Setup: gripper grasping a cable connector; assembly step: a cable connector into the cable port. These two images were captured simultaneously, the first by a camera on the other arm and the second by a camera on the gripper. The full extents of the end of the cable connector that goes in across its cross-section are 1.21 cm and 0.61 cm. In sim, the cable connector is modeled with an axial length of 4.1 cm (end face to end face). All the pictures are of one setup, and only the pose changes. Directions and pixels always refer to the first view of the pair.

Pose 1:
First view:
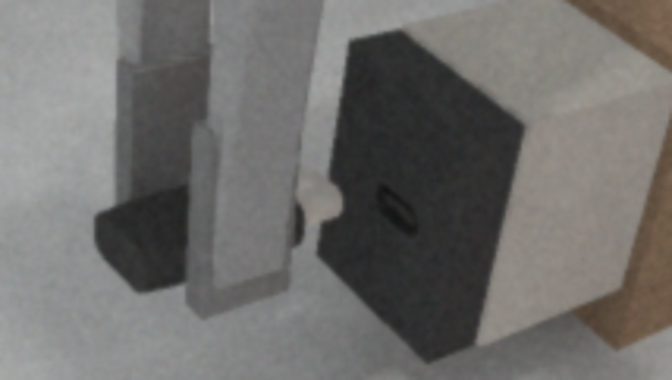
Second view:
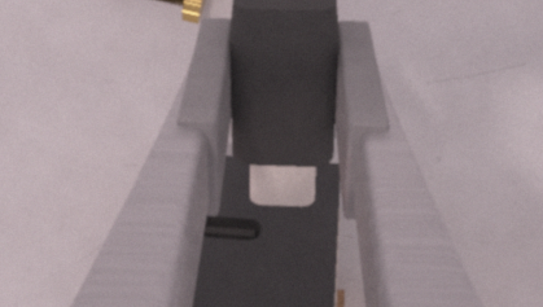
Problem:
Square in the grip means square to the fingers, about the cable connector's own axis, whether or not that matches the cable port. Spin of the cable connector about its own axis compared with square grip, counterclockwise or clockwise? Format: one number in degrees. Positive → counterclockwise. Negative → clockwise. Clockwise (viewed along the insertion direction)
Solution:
-1
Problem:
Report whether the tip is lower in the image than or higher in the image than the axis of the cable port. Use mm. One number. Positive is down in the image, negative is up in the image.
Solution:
-8
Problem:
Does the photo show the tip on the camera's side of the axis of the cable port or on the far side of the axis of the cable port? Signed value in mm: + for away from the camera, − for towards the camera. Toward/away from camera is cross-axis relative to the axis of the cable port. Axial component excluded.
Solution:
+7
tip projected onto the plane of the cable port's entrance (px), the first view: (364, 178)
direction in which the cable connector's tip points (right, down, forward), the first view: [0.75, -0.21, 0.63]
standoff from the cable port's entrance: 9 mm

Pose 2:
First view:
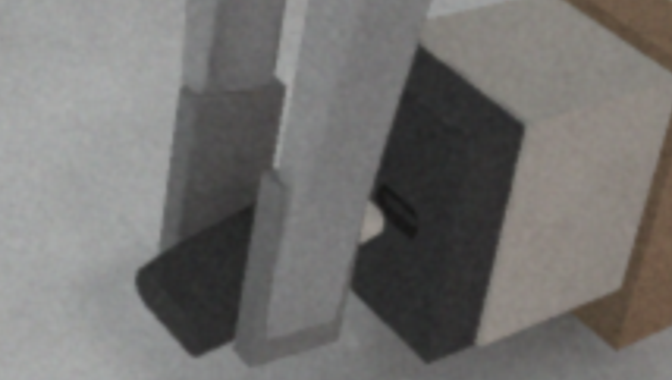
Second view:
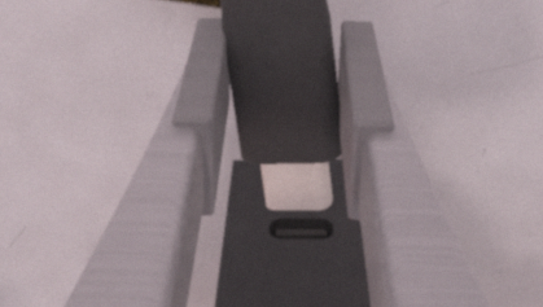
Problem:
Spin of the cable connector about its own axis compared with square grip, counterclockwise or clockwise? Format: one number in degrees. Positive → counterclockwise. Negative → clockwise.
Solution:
-12
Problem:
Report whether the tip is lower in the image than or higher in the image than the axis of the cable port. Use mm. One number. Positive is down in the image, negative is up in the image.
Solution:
-3
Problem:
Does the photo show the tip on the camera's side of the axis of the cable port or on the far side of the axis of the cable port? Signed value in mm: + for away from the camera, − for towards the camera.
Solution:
-3
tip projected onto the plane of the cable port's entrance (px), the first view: (401, 191)
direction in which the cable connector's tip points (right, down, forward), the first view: [0.70, -0.37, 0.61]
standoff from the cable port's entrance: 9 mm
